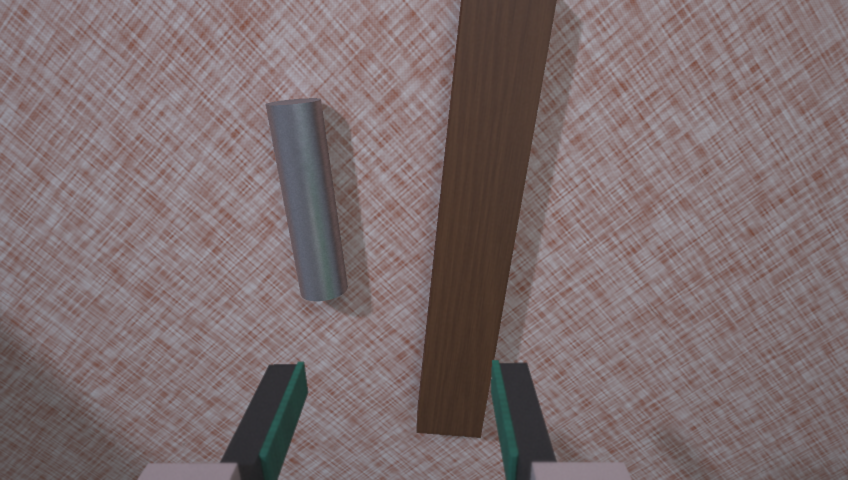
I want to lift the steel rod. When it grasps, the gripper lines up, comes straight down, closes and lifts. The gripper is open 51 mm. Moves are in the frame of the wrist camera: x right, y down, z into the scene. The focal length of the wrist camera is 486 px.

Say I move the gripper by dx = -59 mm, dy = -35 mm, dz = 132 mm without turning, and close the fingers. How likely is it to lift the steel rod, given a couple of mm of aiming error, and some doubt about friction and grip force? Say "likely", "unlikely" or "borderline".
likely

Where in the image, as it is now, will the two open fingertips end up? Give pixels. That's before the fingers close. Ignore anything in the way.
[258, 246] and [350, 245]
